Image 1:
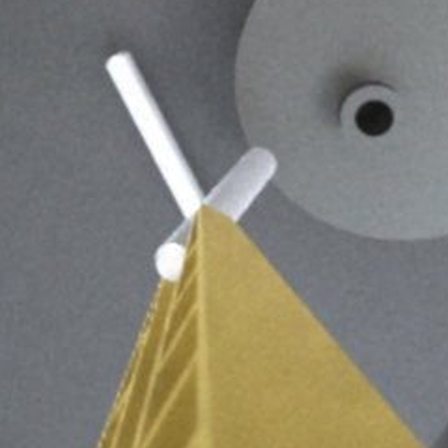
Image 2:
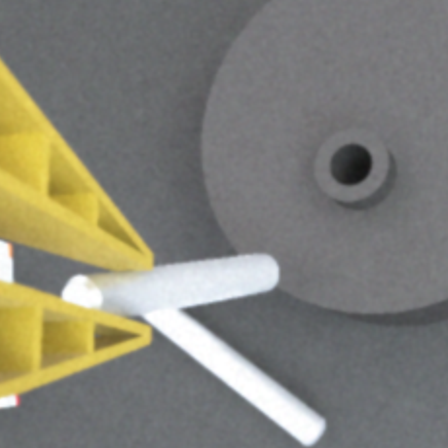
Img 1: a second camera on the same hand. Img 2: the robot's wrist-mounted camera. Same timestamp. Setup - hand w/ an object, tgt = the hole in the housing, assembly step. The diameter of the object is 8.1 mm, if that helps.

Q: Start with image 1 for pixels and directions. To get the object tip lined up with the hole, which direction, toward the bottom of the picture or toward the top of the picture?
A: up
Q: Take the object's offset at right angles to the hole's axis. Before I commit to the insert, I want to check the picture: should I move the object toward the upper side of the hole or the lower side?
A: Move it toward the upper side in the picture.
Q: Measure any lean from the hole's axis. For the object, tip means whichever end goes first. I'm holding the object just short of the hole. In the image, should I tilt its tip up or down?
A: Down
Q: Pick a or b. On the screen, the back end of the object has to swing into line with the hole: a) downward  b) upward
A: b
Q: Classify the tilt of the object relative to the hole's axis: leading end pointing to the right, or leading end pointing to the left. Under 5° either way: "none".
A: right
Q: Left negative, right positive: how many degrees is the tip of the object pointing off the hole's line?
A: 16°
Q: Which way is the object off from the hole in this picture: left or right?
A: left
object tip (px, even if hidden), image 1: (261, 161)
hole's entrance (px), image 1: (374, 118)
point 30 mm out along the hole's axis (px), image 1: (393, 147)
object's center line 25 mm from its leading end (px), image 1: (230, 198)
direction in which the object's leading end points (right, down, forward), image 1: [0.41, -0.25, 0.88]
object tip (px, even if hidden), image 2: (265, 272)
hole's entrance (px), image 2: (350, 164)
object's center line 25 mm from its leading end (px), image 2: (200, 282)
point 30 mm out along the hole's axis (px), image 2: (311, 122)
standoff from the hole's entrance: 1.0 mm
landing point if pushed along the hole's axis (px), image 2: (266, 272)
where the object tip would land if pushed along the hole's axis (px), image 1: (261, 160)
